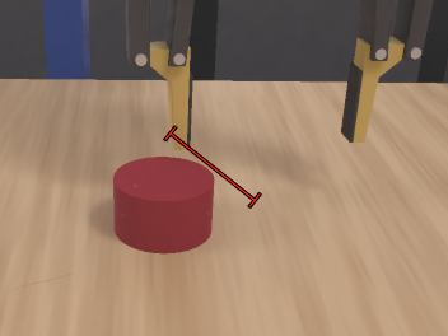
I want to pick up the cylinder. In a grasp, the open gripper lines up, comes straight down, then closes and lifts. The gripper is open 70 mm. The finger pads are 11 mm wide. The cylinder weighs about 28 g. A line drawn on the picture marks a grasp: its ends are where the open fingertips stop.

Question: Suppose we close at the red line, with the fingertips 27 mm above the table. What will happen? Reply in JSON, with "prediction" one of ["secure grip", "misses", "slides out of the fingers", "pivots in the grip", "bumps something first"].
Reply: {"prediction": "misses"}
